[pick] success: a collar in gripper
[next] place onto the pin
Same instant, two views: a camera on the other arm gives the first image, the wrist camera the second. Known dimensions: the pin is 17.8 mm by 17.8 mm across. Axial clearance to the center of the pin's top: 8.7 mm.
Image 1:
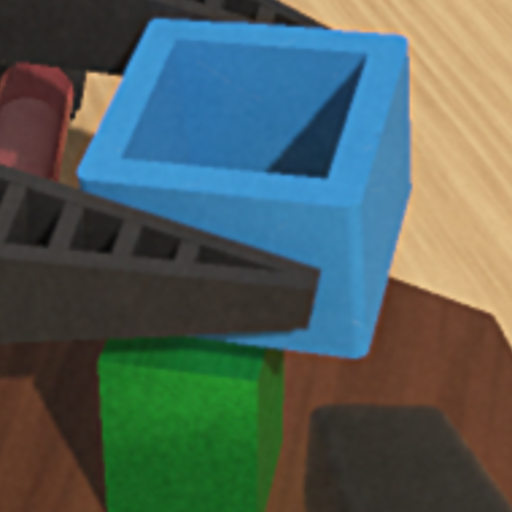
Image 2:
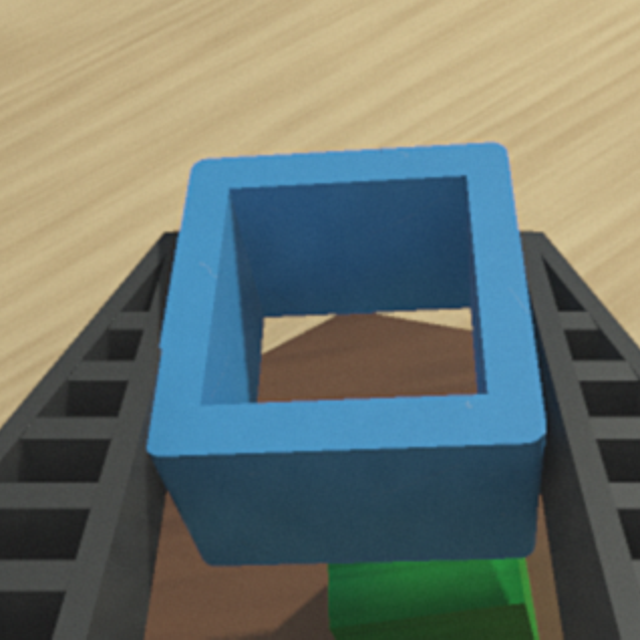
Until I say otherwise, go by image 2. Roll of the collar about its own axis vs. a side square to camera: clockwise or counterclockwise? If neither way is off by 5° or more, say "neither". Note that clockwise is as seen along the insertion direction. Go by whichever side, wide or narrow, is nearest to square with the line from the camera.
clockwise
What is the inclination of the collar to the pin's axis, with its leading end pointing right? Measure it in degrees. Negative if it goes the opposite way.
-6
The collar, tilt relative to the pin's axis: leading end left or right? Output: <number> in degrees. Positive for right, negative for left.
-6
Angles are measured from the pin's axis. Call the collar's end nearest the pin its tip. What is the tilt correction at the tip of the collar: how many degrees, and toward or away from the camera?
4° toward the camera
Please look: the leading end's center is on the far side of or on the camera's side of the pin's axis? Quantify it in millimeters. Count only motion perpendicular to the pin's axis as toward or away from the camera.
far side, 7.7 mm
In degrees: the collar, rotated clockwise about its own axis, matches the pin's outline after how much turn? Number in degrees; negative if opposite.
-3
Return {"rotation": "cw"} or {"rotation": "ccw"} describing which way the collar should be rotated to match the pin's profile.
{"rotation": "ccw"}
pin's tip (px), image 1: [193, 322]
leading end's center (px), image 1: [260, 253]
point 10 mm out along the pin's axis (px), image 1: [191, 250]
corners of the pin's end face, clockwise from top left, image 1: [135, 268], [284, 285], [257, 381], [98, 361]
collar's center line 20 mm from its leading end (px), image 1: [247, 110]
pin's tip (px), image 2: [417, 518]
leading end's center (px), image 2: [366, 408]
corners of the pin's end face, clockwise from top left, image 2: [324, 446], [495, 420], [525, 602], [328, 628]
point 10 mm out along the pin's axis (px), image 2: [397, 467]
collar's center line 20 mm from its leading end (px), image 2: [345, 285]
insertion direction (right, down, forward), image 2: [0.21, 0.73, 0.65]
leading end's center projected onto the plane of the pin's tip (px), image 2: [384, 453]
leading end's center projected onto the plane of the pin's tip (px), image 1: [260, 315]
